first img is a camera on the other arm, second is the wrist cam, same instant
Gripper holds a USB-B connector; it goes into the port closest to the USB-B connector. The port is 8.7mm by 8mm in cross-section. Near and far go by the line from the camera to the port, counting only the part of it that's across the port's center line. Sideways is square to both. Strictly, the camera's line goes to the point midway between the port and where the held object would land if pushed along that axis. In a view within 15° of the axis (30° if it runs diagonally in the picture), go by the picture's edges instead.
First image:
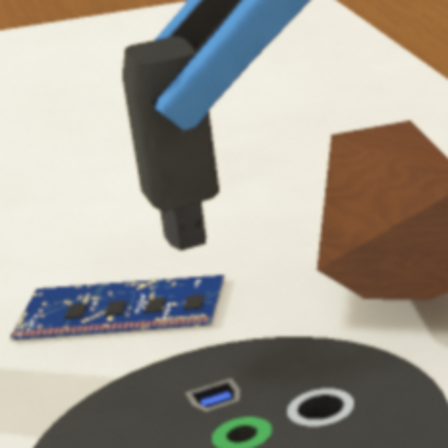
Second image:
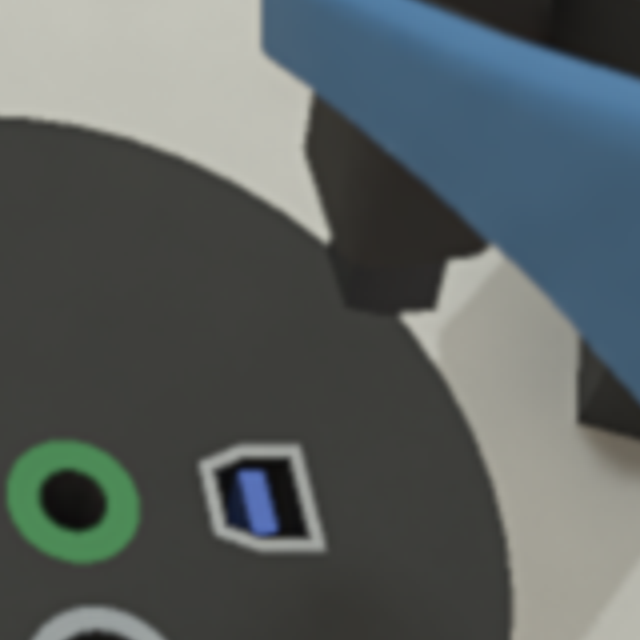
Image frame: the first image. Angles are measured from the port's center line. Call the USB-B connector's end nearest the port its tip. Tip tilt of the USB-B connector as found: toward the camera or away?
As found, the tip is tilted 6° away from the camera.
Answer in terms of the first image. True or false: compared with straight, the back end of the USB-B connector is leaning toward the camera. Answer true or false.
true
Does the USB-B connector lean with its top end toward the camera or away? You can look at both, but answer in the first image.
toward
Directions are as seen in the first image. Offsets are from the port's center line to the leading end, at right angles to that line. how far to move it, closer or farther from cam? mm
closer, 3 mm
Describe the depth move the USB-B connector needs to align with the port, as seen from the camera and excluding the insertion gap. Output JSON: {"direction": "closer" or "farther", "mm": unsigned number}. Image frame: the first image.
{"direction": "closer", "mm": 3}
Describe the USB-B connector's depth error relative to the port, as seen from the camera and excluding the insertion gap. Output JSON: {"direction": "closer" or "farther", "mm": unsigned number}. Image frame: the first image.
{"direction": "farther", "mm": 3}
